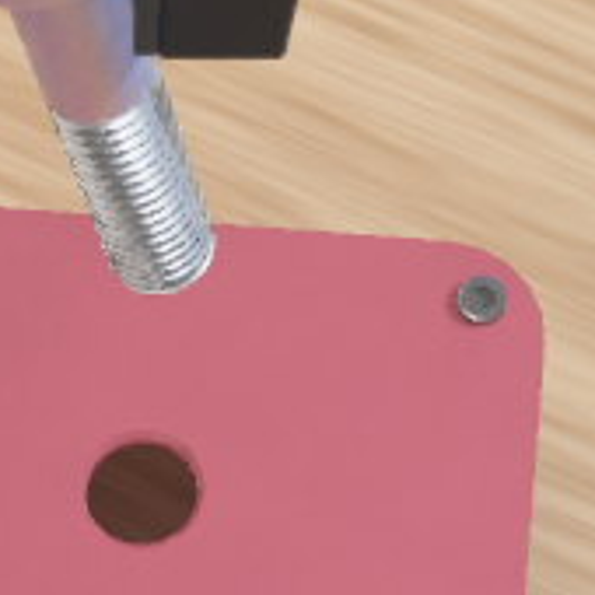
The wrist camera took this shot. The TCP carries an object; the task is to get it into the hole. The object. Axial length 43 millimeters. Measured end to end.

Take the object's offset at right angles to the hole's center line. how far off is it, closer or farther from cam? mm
farther, 8 mm
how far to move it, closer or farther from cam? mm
closer, 8 mm
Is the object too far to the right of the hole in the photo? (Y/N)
Y
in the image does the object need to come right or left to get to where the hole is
left
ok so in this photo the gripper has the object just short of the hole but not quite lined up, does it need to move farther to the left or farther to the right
farther to the left
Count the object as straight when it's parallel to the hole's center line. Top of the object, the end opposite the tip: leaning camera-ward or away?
Away
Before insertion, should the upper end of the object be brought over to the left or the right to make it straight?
right
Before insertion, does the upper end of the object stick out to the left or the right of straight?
left
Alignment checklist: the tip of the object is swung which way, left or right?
right
